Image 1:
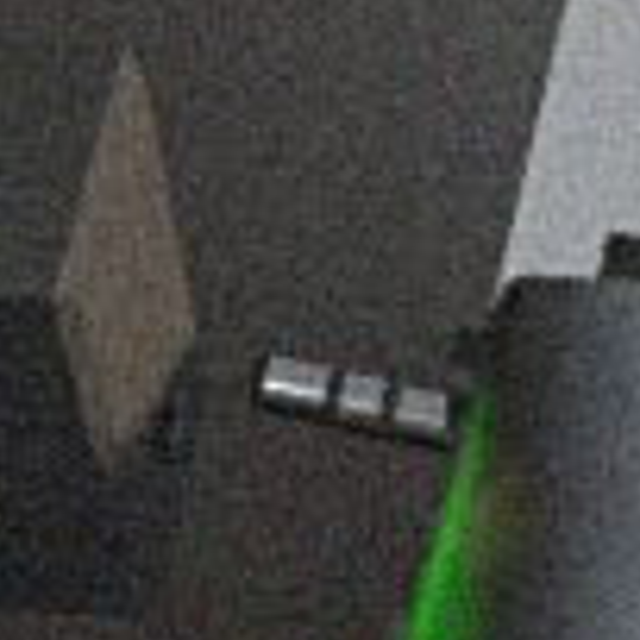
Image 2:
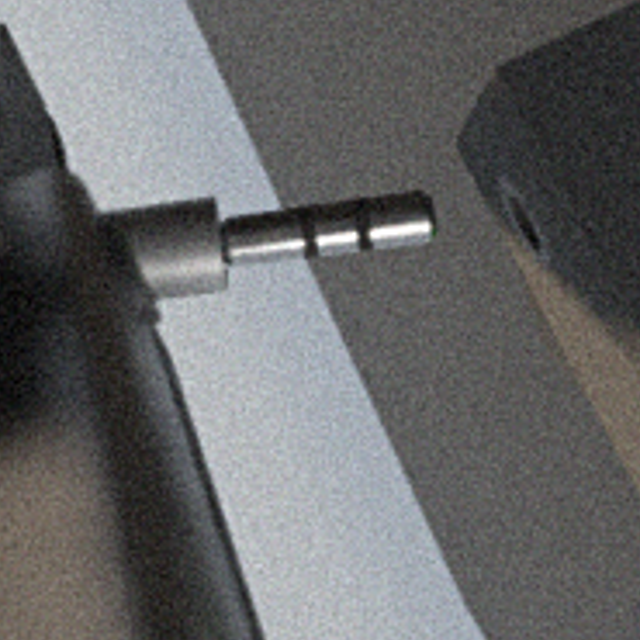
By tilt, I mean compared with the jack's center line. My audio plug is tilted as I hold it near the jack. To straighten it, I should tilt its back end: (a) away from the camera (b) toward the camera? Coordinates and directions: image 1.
b

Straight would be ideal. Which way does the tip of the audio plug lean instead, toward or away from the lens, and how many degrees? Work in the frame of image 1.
Toward the lens, 15°

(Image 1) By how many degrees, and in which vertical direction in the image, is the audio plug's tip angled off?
9° up

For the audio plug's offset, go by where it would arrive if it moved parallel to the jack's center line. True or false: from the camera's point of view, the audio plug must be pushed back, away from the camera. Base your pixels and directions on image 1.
False

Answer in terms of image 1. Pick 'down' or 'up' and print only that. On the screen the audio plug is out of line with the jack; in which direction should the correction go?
down

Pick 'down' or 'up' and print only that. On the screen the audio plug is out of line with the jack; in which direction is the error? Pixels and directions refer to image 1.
up
